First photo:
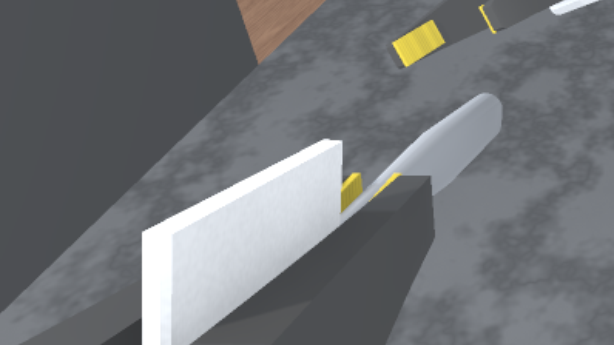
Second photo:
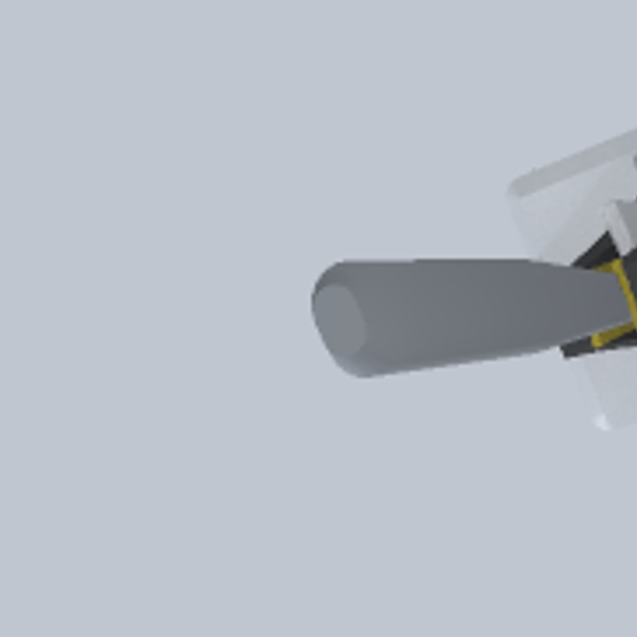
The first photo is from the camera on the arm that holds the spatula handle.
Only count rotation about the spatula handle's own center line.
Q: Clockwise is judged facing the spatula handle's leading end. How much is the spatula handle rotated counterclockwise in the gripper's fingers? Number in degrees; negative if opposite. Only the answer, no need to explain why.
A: 4.6

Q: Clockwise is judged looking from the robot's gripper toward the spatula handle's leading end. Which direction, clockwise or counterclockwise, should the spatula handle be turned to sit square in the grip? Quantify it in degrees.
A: counterclockwise, 4.6°
